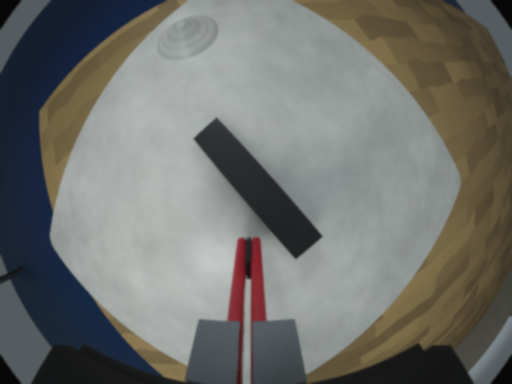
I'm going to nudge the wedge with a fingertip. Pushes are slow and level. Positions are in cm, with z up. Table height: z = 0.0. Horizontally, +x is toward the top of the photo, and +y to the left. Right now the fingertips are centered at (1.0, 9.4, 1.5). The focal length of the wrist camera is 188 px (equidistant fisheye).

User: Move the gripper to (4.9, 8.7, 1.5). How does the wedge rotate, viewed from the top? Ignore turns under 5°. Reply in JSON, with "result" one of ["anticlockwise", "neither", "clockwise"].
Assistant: {"result": "clockwise"}

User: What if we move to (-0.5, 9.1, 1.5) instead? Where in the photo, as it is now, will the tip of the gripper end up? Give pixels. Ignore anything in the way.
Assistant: (252, 263)

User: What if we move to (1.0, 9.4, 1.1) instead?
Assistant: (249, 243)

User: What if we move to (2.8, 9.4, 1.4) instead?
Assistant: (249, 220)

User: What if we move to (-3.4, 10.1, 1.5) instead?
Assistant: (240, 294)
